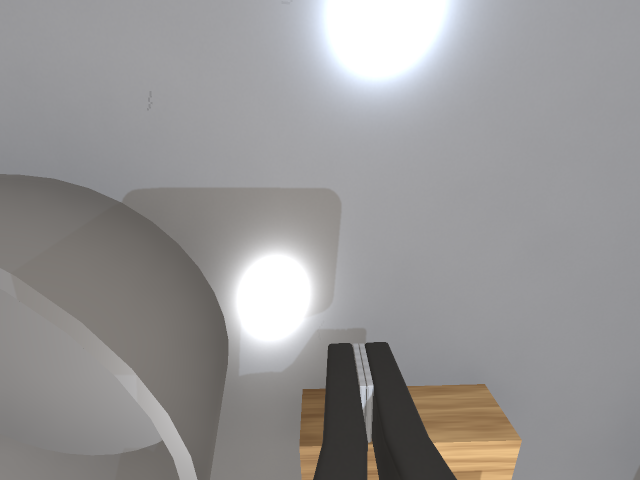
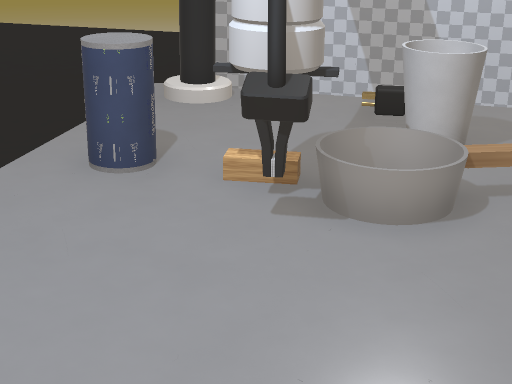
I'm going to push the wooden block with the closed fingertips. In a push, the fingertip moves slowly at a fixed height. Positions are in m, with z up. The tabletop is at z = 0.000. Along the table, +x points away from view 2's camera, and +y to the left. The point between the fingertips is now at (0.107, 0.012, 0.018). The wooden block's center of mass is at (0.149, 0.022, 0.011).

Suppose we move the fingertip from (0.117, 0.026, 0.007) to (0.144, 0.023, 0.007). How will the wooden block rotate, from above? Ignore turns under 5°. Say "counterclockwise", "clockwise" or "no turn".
no turn
